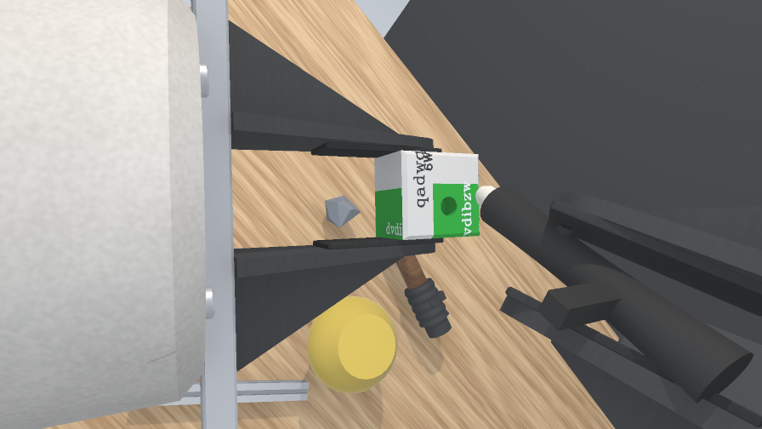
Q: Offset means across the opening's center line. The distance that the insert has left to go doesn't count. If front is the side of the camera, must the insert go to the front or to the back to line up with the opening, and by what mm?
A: To the back, 4.5 mm.

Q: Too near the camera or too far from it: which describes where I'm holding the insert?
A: Too near the camera.

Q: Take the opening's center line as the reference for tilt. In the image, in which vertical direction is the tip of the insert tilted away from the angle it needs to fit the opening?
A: Up

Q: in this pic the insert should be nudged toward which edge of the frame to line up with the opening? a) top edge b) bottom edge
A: b
